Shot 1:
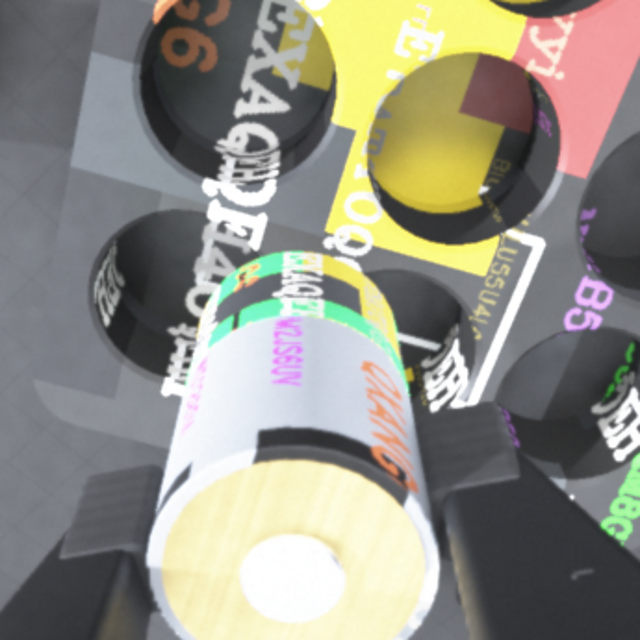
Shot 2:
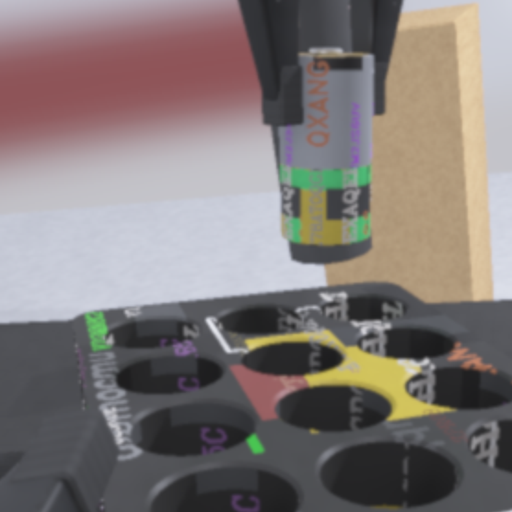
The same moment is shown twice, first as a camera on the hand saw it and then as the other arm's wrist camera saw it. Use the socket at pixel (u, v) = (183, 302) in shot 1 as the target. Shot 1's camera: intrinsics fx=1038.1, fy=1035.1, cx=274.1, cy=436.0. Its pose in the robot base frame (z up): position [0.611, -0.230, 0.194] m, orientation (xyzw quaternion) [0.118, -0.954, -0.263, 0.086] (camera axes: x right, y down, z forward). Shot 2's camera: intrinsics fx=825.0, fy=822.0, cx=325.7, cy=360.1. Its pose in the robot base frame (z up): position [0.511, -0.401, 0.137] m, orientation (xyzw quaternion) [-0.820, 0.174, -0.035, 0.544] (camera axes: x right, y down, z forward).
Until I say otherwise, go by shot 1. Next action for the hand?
Move the held battery 16.9 mm left and 7.7 mm to the far side. Then push it straight in.
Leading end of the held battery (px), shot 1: [297, 345]
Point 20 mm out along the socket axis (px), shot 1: [169, 357]
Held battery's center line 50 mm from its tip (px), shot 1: [292, 574]
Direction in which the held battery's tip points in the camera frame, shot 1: [0.03, -0.48, 0.87]
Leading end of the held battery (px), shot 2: [325, 235]
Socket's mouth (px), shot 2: [362, 306]
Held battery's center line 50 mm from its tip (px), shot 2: [325, 54]
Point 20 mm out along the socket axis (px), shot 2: [363, 246]
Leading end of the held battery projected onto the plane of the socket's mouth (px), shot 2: [326, 321]
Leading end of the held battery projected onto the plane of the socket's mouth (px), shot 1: [298, 272]
